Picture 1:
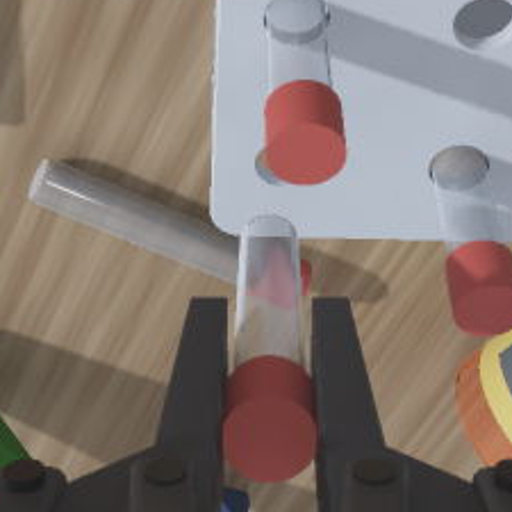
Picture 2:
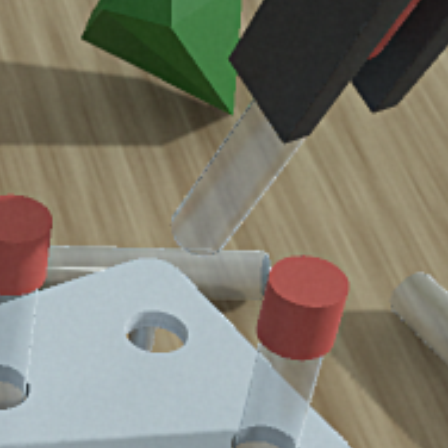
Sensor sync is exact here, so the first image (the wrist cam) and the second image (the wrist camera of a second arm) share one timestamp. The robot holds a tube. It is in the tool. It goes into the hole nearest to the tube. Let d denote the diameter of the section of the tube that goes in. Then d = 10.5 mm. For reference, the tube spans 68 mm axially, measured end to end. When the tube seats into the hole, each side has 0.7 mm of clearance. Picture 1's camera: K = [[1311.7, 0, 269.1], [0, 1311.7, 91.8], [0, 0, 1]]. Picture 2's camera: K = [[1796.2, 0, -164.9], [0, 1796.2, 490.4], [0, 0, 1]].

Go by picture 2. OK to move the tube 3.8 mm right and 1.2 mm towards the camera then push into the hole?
Not yet. That move goes the wrong way. Swing the tube's tail end 15.7° left and 15.1° away from the camera, pivoting on its tip. Shift the tube 3.8 mm left and 1.2 mm towards the camera. Then guide it straight in.
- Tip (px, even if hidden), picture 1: (269, 240)
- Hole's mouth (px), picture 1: (284, 163)
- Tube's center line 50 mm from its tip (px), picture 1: (269, 372)
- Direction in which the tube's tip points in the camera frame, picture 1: [0.00, -0.27, 0.96]
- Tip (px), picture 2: (196, 232)
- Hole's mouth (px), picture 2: (156, 331)
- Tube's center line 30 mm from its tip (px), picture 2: (269, 132)
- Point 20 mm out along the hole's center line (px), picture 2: (172, 247)
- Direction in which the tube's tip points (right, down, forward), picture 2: [-0.21, 0.41, 0.89]
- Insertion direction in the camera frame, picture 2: [-0.01, 0.69, 0.73]
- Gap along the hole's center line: 23.1 mm
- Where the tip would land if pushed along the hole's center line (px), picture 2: (177, 331)
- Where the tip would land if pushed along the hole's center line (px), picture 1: (266, 157)
